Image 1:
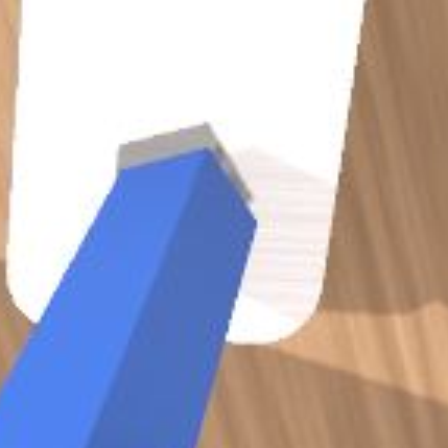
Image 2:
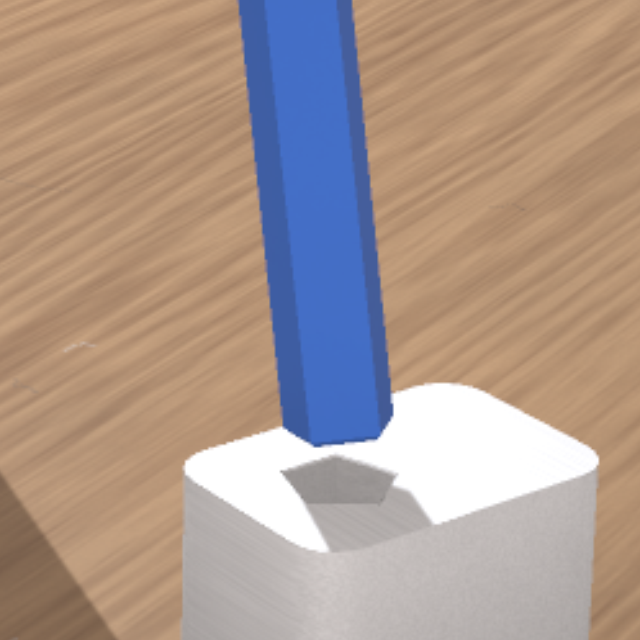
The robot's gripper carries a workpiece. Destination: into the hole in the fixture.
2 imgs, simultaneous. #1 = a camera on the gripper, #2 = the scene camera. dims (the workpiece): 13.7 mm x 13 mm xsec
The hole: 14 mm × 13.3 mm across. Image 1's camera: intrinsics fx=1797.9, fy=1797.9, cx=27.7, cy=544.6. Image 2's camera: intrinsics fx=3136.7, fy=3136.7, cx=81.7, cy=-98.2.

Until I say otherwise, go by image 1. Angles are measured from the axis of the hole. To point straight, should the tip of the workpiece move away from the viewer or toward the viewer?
toward
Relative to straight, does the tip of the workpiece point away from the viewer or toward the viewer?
away
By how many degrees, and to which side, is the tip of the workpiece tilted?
11° to the right
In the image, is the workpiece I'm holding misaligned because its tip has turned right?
Yes
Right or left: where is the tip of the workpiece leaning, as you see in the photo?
right
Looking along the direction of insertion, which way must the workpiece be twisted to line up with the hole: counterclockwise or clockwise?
clockwise
